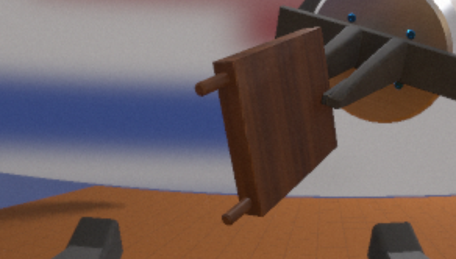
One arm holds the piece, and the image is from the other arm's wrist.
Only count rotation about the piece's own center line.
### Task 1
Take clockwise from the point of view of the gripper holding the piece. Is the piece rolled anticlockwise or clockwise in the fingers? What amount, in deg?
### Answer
20° clockwise

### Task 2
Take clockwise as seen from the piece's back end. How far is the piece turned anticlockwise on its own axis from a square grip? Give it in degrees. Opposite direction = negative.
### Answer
-20
